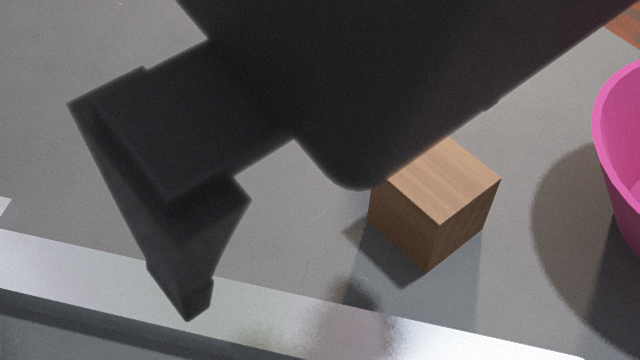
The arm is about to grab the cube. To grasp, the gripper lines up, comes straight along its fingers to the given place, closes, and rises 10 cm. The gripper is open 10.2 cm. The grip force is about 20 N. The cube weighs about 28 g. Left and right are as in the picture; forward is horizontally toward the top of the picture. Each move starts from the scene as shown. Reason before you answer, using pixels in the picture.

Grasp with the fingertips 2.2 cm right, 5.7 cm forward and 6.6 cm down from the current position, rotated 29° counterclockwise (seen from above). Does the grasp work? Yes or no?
Open fingertips: [345, 270] and [415, 89]
Their height above the table: 2.9 cm
Way in: clear.
The fingers overlap it by 0.9 cm from their tips.
They meet a corner or a slope.
That's too steep for friction to hold.
Answer: No

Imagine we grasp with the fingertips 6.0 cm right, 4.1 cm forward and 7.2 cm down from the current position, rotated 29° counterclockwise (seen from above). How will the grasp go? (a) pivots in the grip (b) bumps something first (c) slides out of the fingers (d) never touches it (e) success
Open fingertips: [454, 319] and [502, 125]
Their height above the table: 2.3 cm
Way in: clear.
The fingers overlap it by 1.3 cm from their tips.
They meet a corner or a slope.
That's too steep for friction to hold.
Answer: c

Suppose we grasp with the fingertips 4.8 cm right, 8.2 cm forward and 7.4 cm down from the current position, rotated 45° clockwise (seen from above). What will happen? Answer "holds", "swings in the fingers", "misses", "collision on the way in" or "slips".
Open fingertips: [323, 130] and [552, 146]
Their height above the table: 2.1 cm
Way in: a finger hits the bowl at [592, 129].
Answer: collision on the way in

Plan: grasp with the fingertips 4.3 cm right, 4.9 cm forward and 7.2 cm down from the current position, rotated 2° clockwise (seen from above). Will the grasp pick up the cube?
Open fingertips: [342, 260] and [517, 137]
Their height above the table: 2.4 cm
Way in: clear.
The fingers overlap it by 1.5 cm from their tips.
Width at the pads: 3.5 cm
Once gripped, the pads press on it head-on.
Weight: about 28 g
Center of mass: [430, 200]
The pads can hold that.
Answer: Yes
